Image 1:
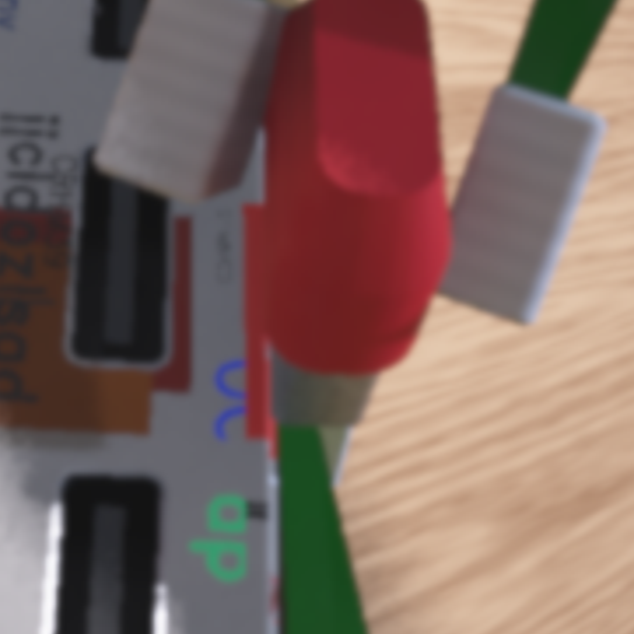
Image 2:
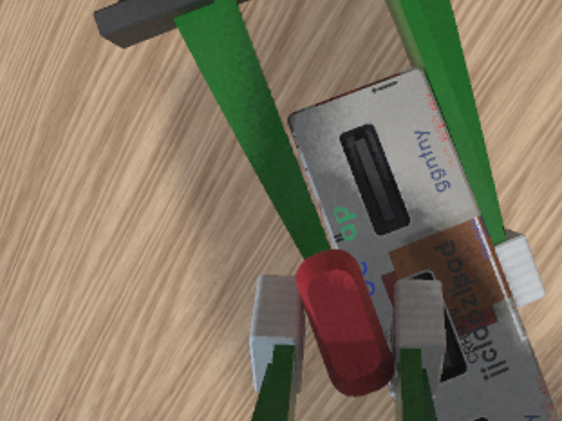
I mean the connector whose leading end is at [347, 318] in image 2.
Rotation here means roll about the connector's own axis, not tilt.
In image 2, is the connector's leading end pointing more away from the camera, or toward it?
Away

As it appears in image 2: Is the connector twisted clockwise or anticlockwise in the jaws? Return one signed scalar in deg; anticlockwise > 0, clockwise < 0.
21

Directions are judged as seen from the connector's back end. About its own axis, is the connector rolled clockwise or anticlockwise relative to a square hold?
Anticlockwise
